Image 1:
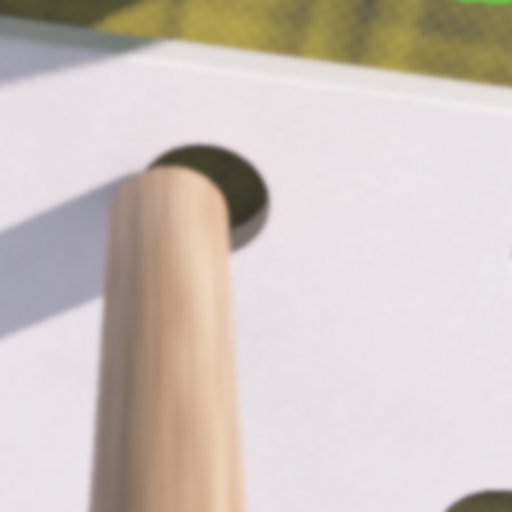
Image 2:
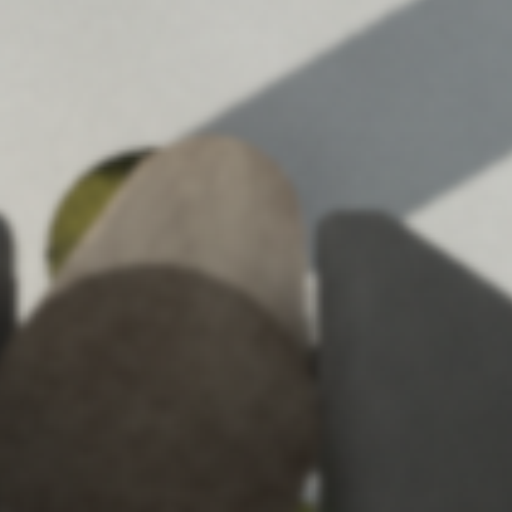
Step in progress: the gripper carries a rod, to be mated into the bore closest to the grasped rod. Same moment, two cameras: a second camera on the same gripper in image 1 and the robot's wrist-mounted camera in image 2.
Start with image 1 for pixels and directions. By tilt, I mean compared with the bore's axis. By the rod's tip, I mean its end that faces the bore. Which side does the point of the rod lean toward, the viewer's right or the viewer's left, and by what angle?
The viewer's left, 6°
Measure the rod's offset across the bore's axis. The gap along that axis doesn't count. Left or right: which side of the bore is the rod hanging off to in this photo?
left
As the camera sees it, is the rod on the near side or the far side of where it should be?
the far side
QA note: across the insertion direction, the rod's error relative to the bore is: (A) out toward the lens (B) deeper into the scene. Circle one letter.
B
